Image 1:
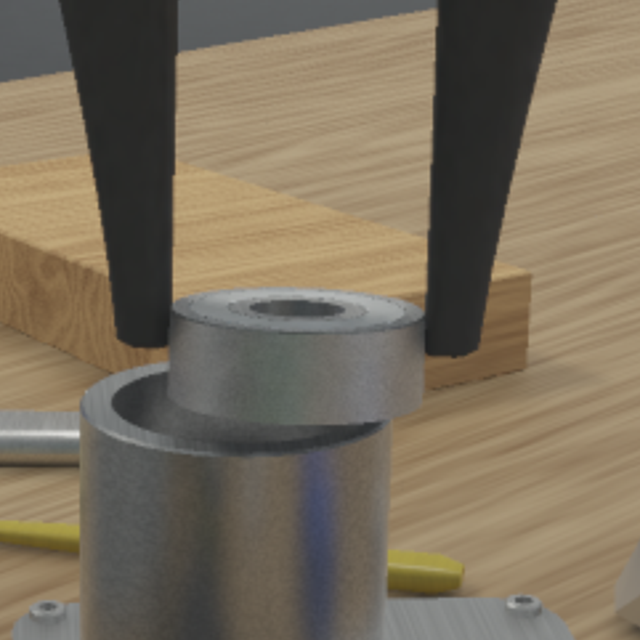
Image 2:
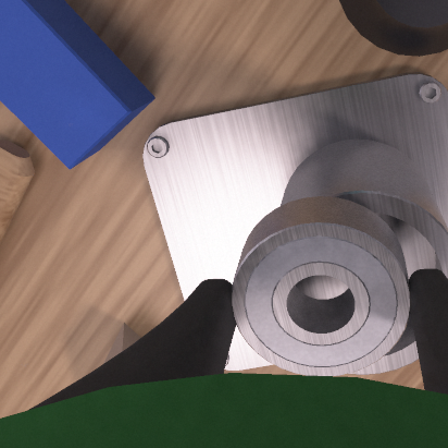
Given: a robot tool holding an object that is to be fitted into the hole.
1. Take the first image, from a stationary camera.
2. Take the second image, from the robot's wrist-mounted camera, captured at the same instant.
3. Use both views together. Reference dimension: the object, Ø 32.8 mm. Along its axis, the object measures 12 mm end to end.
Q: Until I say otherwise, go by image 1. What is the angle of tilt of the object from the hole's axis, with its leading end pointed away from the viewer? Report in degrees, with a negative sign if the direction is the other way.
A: -6
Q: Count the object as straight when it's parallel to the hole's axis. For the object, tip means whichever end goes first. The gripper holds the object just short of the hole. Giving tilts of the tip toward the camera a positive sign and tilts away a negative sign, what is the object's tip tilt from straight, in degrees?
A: +6°
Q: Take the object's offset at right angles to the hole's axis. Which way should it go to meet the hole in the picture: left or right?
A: Left
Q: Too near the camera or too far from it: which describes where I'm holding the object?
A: Too near the camera.
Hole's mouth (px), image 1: x=235, y=402
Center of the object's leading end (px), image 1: x=294, y=396
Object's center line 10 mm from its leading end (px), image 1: x=296, y=320
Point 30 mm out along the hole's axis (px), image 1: x=240, y=180
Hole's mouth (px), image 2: x=362, y=288
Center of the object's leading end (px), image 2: x=322, y=272
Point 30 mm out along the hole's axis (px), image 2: x=368, y=371
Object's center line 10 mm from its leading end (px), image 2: x=321, y=300
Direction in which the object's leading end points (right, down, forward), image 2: [0.02, -0.40, 0.92]
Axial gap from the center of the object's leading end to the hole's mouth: 2.7 mm
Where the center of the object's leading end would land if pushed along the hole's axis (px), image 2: x=322, y=266
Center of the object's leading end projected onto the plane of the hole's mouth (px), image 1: x=293, y=416
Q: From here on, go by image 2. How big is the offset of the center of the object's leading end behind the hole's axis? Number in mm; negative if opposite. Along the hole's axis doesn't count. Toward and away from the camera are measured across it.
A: -4.7
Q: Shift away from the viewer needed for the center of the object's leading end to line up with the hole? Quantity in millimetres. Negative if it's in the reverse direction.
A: 4.7
